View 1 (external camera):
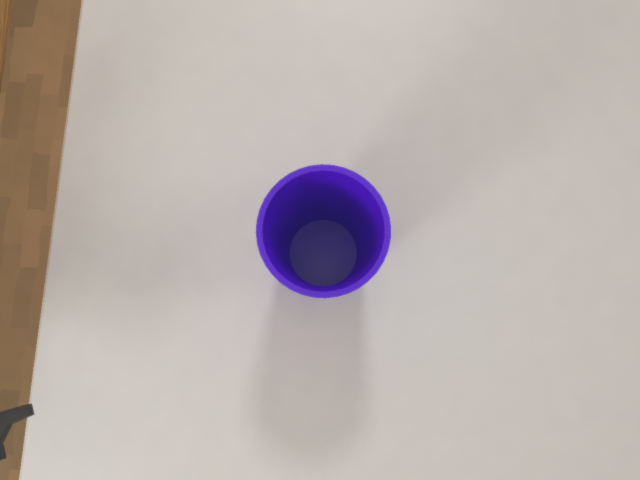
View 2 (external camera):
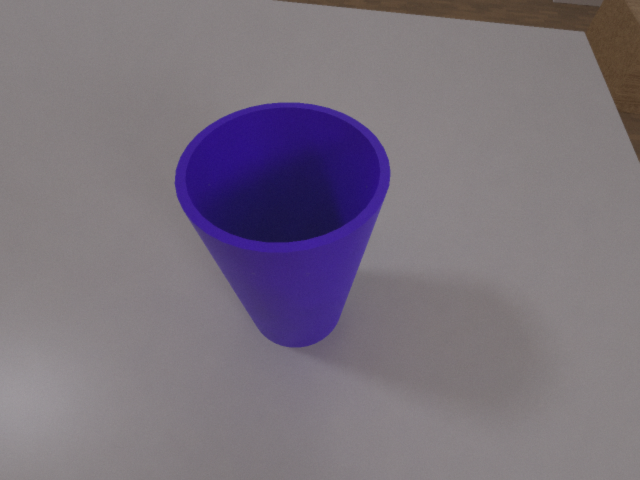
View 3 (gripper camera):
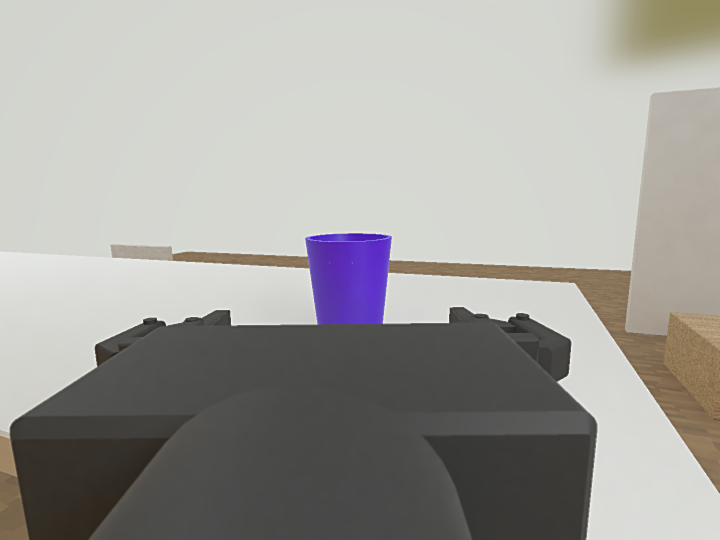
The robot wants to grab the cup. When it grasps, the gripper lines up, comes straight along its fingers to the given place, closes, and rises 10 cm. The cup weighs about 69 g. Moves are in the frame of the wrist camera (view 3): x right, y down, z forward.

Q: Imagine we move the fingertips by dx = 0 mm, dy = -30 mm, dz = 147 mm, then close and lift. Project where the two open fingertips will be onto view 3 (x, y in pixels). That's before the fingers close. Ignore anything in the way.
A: (290, 259) and (407, 257)

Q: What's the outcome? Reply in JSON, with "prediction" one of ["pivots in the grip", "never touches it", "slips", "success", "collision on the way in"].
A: {"prediction": "slips"}
